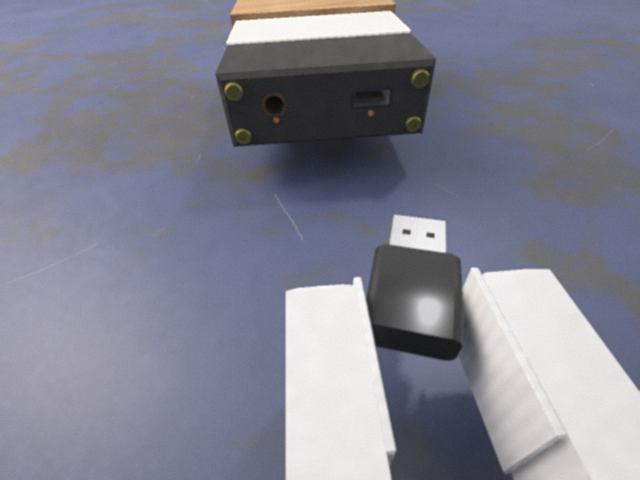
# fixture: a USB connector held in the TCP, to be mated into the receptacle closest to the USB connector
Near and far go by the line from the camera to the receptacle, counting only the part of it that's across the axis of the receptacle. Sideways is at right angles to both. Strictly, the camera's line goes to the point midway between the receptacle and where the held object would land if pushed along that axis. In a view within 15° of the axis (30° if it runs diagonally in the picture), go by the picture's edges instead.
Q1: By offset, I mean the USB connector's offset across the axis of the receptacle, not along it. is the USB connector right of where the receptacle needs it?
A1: no
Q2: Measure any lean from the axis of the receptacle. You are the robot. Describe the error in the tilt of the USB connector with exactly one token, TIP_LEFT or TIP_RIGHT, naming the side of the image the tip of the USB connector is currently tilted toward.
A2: TIP_RIGHT
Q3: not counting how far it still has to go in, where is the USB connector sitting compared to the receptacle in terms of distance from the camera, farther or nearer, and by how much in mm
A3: farther, 5.1 mm
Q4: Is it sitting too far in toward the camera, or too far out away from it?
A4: Too far out away from it
